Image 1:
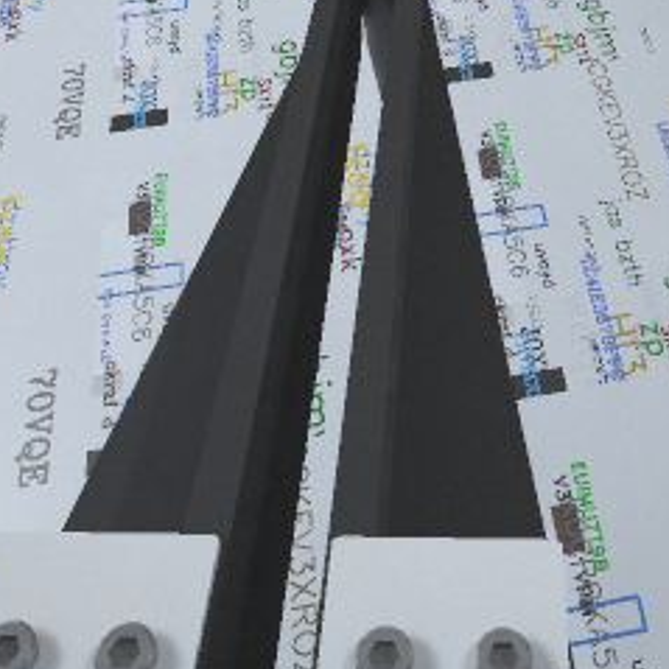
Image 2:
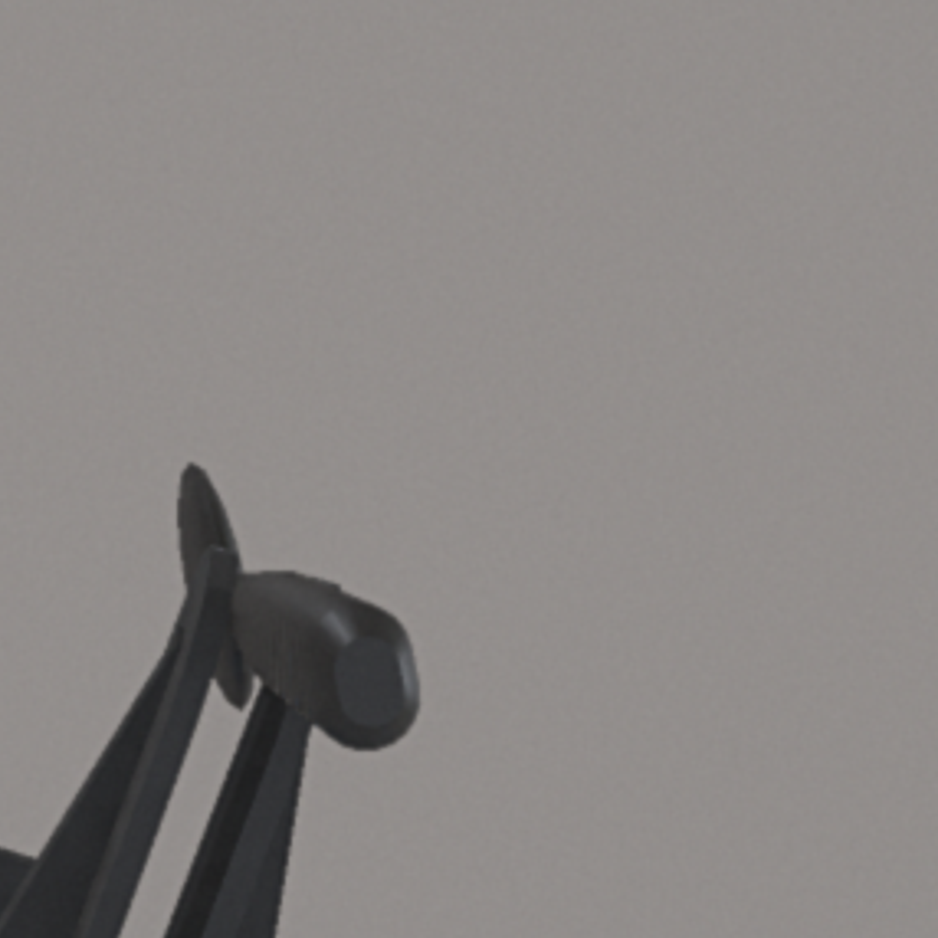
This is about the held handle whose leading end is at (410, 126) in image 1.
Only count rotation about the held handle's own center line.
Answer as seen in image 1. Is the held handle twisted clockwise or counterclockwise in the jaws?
Clockwise

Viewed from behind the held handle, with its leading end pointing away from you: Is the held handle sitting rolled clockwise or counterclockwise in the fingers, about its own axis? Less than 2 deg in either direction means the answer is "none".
Clockwise

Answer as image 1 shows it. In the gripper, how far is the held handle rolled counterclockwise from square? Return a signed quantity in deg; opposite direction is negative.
-28

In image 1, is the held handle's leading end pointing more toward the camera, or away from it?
Away

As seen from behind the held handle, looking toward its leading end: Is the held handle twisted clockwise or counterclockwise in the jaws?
Clockwise
